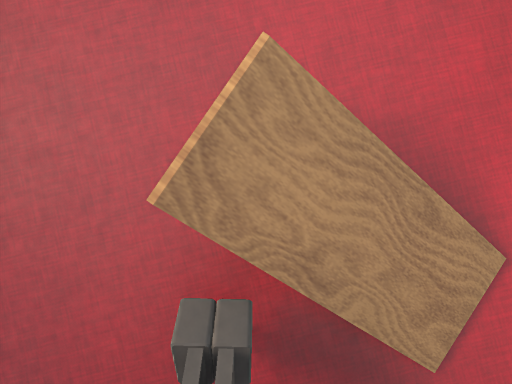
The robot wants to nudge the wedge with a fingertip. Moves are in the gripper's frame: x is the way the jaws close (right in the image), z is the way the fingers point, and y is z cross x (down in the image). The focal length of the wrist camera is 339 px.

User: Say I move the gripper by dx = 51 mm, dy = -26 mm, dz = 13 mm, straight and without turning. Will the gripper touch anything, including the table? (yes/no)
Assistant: yes
